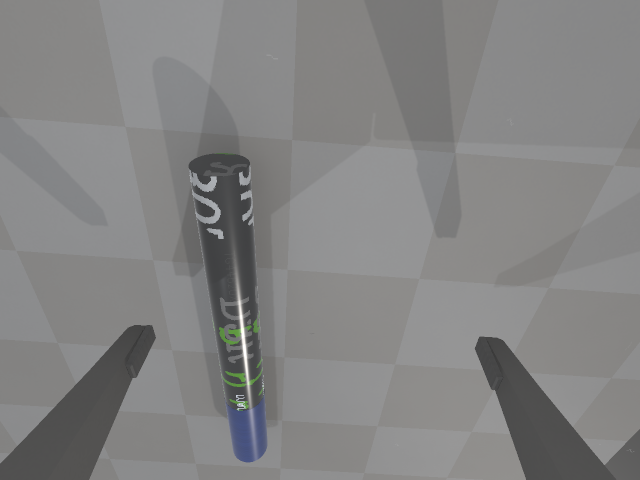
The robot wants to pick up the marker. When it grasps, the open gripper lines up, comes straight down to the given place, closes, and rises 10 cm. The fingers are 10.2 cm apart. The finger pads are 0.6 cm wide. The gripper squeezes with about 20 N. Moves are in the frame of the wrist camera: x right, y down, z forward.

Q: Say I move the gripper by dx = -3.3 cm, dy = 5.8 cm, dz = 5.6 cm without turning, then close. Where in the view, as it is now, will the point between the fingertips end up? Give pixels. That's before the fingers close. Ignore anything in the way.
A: [245, 430]

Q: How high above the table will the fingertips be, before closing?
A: 0.6 cm

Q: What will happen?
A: It's held firmly, and lifts cleanly.
